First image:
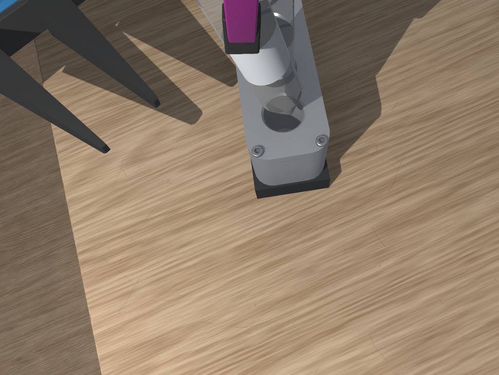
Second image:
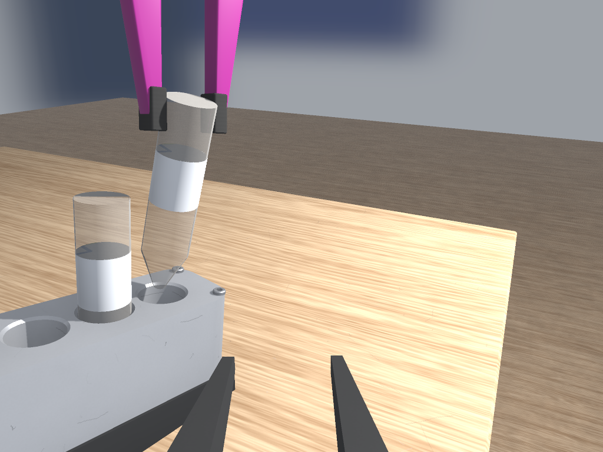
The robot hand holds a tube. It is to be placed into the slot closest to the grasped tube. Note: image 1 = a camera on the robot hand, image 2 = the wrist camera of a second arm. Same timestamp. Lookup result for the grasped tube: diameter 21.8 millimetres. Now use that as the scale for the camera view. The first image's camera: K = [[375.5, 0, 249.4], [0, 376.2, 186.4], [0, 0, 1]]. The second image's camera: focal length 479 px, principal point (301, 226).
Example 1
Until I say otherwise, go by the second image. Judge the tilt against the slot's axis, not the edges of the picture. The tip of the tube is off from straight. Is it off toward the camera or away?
away
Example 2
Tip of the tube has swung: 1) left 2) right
1
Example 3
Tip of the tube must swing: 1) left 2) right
2
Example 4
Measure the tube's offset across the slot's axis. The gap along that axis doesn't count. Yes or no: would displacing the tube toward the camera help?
Yes
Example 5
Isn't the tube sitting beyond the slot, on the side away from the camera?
Yes
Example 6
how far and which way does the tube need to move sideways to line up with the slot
1.3 mm right
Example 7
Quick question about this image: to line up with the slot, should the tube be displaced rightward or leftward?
It should be displaced rightward.
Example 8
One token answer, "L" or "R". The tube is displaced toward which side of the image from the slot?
L
